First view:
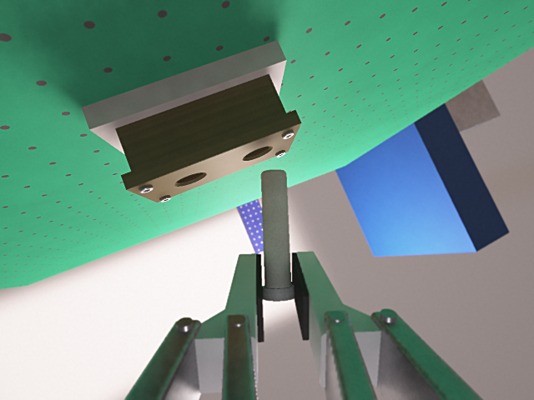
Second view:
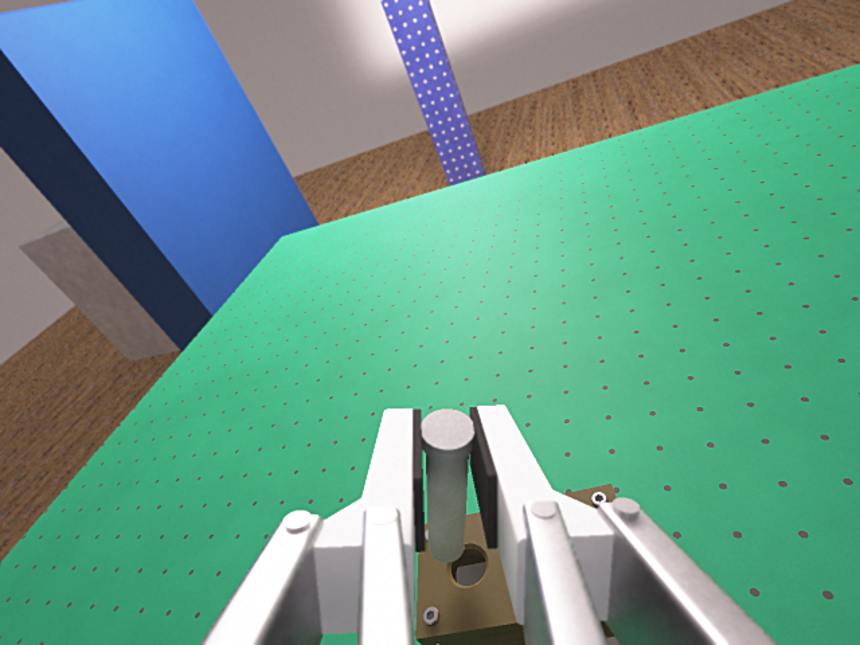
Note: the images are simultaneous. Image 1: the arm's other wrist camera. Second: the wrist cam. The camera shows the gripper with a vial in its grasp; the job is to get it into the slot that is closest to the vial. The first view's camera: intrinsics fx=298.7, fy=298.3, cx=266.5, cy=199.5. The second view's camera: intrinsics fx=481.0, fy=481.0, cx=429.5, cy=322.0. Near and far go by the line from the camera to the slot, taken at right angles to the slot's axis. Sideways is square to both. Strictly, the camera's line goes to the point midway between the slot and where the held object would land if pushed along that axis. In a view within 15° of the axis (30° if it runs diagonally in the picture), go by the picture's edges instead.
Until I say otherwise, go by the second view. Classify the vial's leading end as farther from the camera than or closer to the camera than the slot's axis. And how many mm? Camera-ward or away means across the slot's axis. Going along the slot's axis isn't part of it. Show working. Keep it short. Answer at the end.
The second view: leading end at (446, 546), slot at (467, 565)
The first view: leading end at (273, 171), slot at (257, 153)
Let g be the gap along the axis, d the offset away from the second view's camera, and s the offset to the right in the second view
s ≈ -2.4 mm
In the second view it looks 8.4 mm out along the axis: 0.53 g + 0.85 d + 0.01 s = 8.4
In the first view it looks 10.5 mm out along the axis: 0.97 g + 0.23 d + 0.09 s = 10.5
Solving: g = 10.2 mm, d = 3.5 mm
=> Farther, 3.5 mm
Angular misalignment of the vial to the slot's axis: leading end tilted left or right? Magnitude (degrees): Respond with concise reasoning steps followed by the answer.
Leading end at (446, 546)
50 mm back along its center line: (447, 444)
If it were straight, that would be at (383, 454)
The difference has a component of 57.7 px right
At about 3.7 px/mm, that's 57.7 / 3.7 = 15.6 mm
Its back end leans asin(15.6 / 50) = 18° that way, so its leading end points left
=> Left, 18°
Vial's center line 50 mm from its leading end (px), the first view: (277, 282)
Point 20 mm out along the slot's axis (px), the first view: (274, 193)
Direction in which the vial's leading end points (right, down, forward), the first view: [-0.04, -0.99, 0.12]
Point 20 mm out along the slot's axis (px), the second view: (446, 534)
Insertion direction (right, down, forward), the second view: [0.37, 0.76, 0.54]
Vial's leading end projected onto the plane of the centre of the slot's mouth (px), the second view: (456, 561)
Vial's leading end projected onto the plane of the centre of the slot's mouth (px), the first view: (265, 151)
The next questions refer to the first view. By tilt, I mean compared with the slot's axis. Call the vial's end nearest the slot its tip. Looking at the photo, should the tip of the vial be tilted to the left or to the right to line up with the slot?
To the left.
